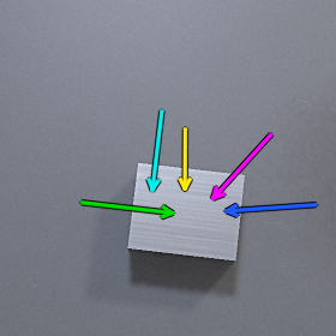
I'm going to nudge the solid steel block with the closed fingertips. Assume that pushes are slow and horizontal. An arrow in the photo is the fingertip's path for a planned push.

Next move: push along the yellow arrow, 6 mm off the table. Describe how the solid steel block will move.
It slides along with almost no turn.

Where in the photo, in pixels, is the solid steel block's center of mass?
(185, 215)

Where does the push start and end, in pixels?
From (185, 128) to (184, 188)
